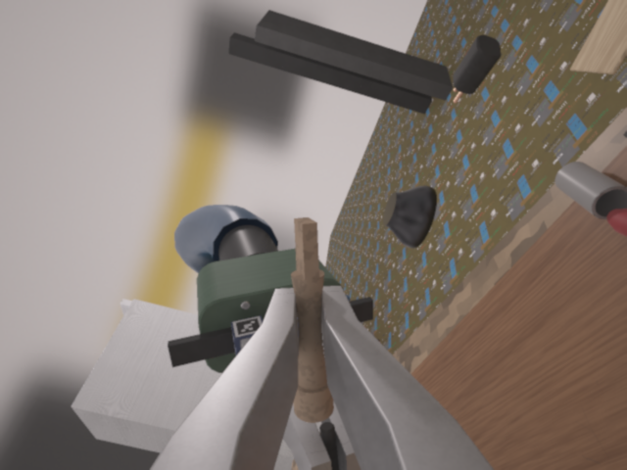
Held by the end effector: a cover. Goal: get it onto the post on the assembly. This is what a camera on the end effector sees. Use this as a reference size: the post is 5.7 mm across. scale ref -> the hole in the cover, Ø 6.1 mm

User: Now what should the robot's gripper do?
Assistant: Tilt the cover's tail end 3 degrees left and 3 degrees farther from the camera, pivoting on its leading end. Move the cover 0.0041 m right. Then guide it straight on.
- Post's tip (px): (326, 425)
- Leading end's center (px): (313, 408)
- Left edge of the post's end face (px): (321, 426)
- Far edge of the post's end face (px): (326, 421)
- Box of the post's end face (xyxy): [321, 421, 332, 430]
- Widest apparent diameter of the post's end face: 12 px
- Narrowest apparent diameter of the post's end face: 8 px
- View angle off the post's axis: 51 degrees
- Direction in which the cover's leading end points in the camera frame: [0.04, 0.97, 0.24]
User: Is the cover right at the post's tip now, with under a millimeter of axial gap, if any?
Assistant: No
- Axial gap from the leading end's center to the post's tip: 0.0077 m
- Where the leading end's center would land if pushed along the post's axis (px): (316, 427)
